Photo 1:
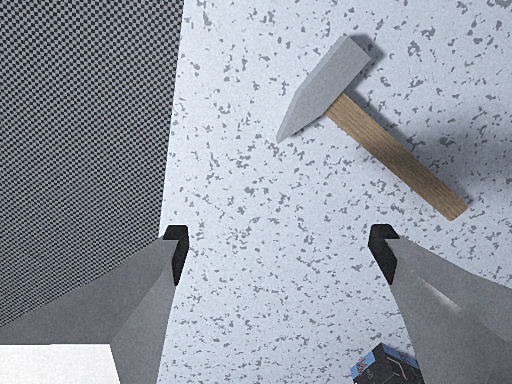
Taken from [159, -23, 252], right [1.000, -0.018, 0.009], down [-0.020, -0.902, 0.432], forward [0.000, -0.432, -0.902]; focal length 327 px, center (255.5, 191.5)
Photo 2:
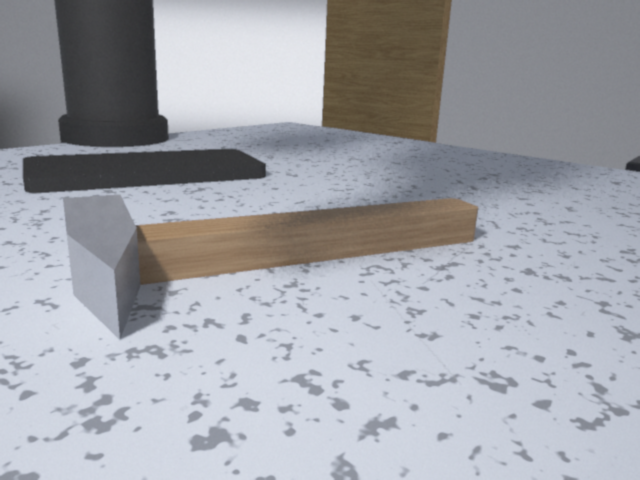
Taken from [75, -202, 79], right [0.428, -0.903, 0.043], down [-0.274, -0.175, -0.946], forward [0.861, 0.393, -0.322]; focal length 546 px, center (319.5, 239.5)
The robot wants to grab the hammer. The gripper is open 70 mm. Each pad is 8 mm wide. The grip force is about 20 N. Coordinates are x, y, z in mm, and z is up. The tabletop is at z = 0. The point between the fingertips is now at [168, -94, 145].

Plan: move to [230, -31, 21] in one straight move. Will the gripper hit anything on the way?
No
